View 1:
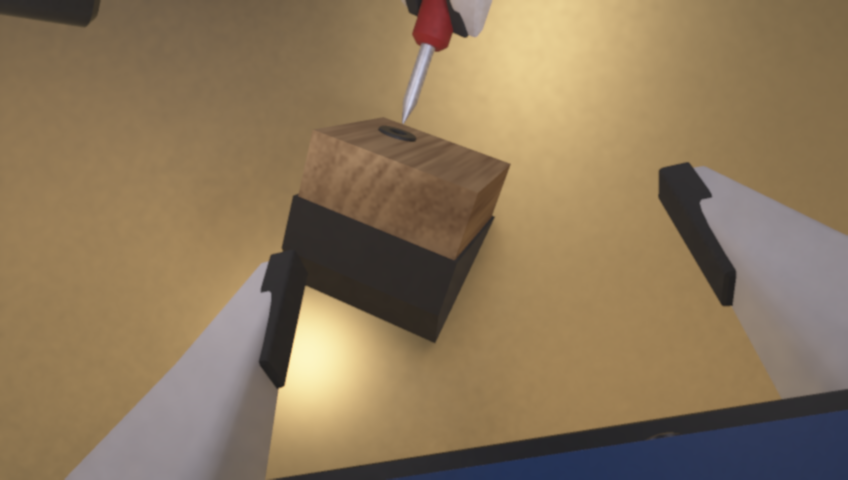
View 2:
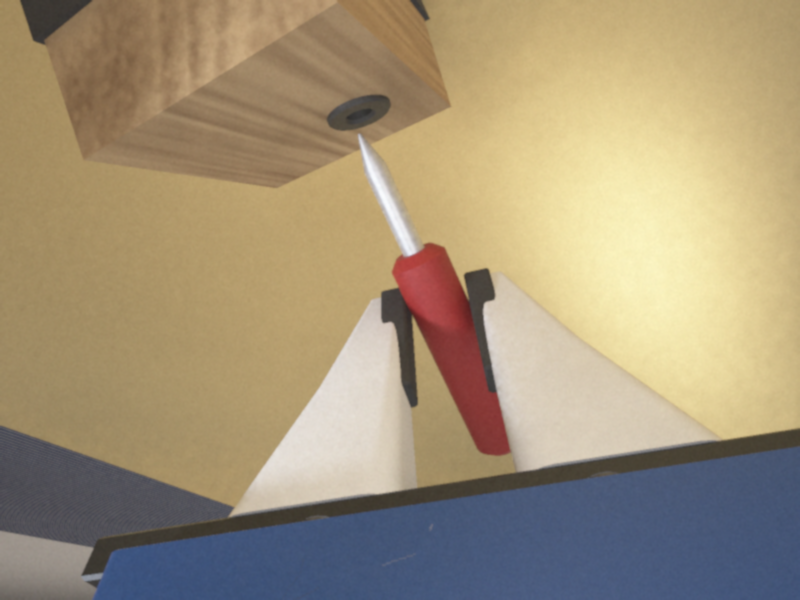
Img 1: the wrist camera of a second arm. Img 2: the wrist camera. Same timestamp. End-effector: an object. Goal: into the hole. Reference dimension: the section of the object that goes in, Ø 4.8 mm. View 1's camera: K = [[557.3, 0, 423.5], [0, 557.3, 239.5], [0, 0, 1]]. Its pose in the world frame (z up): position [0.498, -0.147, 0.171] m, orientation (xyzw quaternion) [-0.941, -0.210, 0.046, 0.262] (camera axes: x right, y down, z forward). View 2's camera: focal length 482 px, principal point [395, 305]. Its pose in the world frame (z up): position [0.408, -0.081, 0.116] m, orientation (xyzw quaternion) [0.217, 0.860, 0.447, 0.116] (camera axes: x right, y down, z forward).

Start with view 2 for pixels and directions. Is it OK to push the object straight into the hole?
No. Tilt the object's tail end 8 degrees left and 14 degrees to the near side, pivoting on its tip. Shift the object 1 mm right. Then push it straight in.
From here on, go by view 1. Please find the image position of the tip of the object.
[402, 123]
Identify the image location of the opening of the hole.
[398, 131]
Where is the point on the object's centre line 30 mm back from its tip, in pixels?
[432, 33]
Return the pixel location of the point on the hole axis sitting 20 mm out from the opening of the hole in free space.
[415, 71]
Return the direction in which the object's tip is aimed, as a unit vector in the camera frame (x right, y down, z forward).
[-0.32, 0.94, 0.09]
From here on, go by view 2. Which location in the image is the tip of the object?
[359, 134]
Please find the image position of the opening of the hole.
[360, 116]
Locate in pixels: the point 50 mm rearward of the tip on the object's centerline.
[459, 348]
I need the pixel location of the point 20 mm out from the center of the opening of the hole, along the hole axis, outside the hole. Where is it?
[390, 213]
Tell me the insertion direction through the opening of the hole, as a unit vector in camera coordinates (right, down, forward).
[-0.30, -0.95, -0.02]
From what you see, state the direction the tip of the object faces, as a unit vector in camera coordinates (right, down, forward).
[-0.43, -0.87, -0.25]
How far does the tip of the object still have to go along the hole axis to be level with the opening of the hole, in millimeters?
3 mm
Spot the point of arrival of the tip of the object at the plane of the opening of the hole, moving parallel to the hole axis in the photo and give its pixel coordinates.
[354, 118]
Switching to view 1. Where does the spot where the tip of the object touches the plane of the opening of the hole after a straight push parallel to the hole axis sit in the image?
[400, 133]
